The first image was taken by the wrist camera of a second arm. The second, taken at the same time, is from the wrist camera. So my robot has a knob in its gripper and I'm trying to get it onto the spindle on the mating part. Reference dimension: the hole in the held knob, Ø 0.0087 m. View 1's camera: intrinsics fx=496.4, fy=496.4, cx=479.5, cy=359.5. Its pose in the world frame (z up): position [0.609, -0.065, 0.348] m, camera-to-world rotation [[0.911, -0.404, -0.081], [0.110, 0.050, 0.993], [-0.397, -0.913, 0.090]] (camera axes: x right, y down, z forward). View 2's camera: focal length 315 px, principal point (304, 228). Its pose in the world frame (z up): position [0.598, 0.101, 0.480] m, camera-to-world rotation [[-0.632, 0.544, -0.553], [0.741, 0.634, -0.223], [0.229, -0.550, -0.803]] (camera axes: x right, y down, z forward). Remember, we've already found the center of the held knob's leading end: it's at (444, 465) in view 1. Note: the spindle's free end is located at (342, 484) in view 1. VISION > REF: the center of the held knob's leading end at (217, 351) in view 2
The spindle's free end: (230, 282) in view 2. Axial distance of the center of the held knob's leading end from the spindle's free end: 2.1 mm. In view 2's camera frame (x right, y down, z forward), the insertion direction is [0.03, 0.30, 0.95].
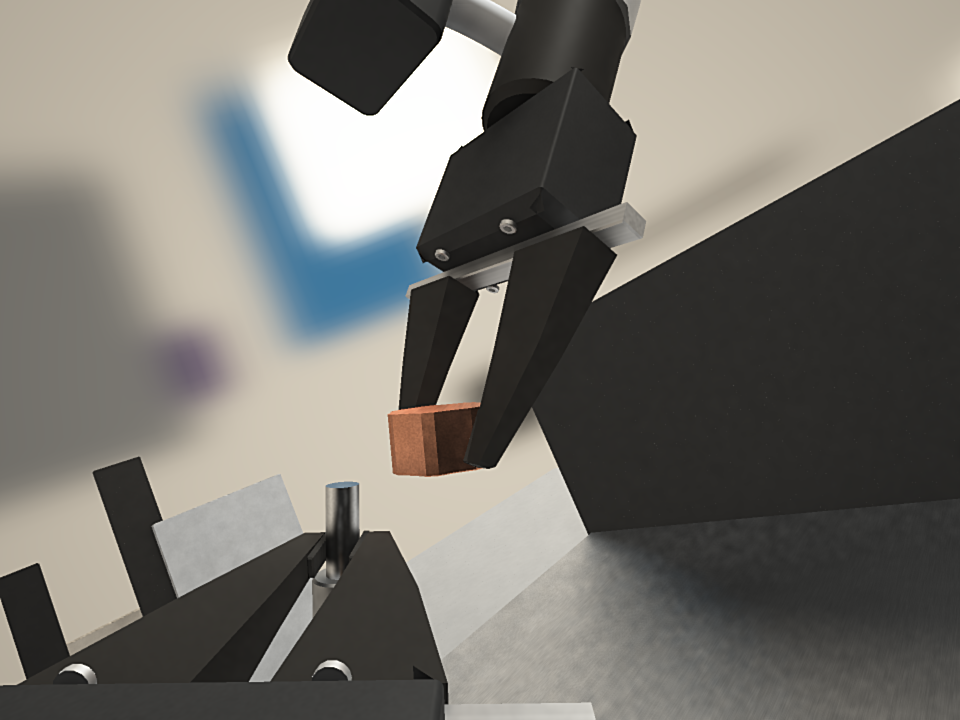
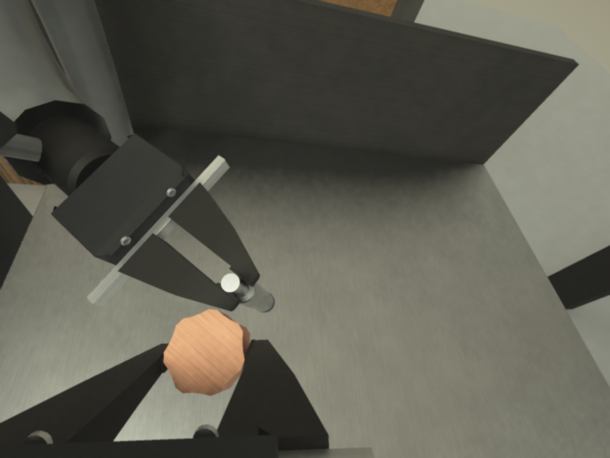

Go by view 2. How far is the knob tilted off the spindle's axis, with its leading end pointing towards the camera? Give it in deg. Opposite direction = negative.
0

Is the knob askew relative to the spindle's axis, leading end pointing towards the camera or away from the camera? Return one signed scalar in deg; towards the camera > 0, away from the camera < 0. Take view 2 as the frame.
0

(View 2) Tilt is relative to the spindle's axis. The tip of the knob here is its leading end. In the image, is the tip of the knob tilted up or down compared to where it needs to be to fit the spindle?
down

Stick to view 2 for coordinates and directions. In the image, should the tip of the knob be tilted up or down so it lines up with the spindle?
up
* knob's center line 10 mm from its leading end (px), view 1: (441, 430)
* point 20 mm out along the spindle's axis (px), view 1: (341, 406)
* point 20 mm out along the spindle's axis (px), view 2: (217, 275)
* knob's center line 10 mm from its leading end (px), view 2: (210, 351)
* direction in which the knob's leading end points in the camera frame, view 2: [0.01, 0.37, 0.93]
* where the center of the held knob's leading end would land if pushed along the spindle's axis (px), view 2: (218, 351)
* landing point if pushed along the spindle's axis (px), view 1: (444, 472)
